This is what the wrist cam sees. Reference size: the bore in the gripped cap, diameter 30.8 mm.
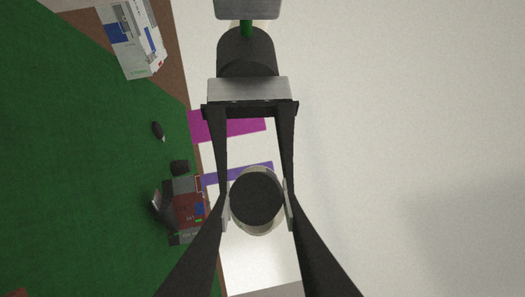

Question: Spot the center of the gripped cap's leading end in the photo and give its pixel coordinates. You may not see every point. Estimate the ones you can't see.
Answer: [259, 195]
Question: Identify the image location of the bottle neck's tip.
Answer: [258, 219]
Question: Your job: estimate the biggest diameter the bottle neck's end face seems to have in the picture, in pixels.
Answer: 37
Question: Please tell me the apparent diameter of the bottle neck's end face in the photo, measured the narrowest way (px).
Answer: 34
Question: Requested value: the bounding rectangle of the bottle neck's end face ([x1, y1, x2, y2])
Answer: [239, 202, 276, 235]
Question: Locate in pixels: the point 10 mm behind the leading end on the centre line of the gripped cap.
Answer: [256, 197]
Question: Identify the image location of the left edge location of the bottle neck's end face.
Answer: [239, 219]
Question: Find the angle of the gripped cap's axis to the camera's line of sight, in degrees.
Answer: 13
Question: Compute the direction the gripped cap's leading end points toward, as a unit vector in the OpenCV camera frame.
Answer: [0.18, 0.07, 0.98]
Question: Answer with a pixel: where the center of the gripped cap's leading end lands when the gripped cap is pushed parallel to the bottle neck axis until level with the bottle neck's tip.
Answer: [259, 189]
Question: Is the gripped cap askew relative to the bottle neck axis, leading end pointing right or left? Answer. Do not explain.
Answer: right
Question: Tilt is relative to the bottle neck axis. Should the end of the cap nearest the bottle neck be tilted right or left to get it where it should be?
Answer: left
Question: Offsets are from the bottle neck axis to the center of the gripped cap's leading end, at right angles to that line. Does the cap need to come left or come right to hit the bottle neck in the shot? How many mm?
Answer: Left, 1.4 mm
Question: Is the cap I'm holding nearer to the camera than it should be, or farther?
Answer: It's nearer than it should be.
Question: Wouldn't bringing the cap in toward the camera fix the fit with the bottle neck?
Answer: No
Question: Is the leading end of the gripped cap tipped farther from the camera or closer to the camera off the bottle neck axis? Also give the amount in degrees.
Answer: 16° farther
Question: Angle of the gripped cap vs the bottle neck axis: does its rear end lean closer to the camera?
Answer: yes
